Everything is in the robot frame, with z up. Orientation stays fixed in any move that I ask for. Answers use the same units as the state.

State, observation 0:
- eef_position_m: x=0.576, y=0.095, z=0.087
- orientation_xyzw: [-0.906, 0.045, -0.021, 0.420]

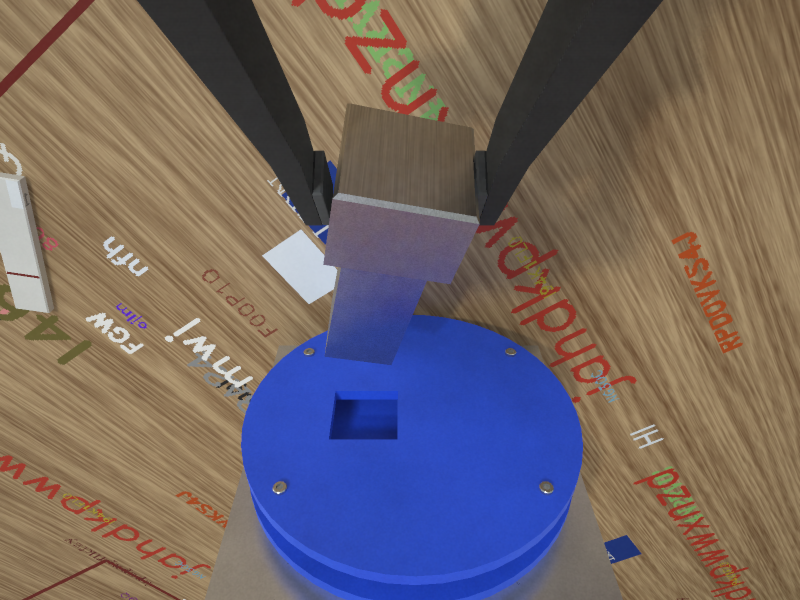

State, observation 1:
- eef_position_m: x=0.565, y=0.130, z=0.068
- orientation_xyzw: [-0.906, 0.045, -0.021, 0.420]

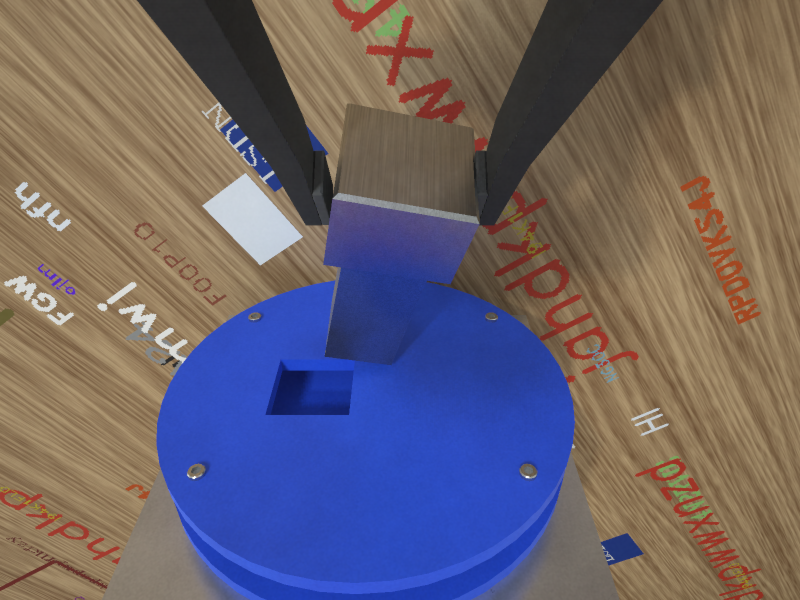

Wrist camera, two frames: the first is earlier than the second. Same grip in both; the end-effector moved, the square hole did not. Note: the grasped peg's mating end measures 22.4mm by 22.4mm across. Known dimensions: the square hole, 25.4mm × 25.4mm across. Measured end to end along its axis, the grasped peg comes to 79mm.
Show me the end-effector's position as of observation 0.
x=0.576, y=0.095, z=0.087

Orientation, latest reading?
[-0.906, 0.045, -0.021, 0.420]
